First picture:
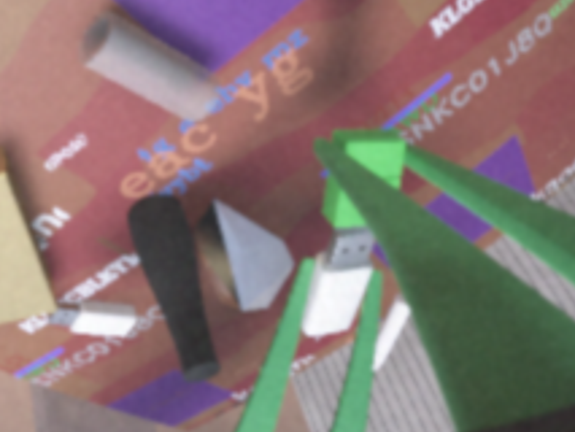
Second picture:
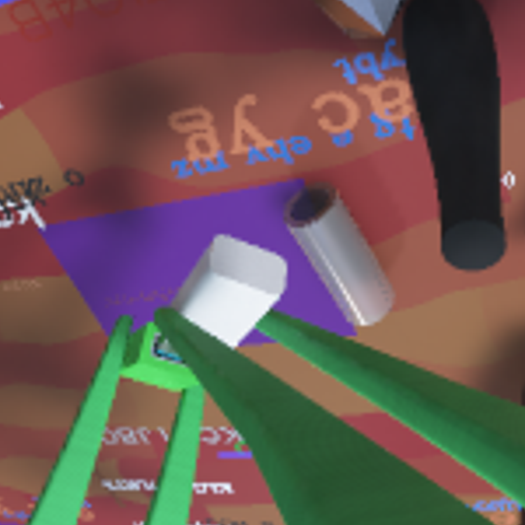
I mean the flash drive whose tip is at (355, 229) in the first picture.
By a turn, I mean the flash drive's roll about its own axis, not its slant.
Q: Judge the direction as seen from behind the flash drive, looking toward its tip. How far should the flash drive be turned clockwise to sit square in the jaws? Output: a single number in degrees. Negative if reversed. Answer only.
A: -24
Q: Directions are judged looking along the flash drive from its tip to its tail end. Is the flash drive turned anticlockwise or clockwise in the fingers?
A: anticlockwise
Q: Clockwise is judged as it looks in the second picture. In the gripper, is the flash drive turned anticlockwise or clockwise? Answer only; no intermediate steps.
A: clockwise
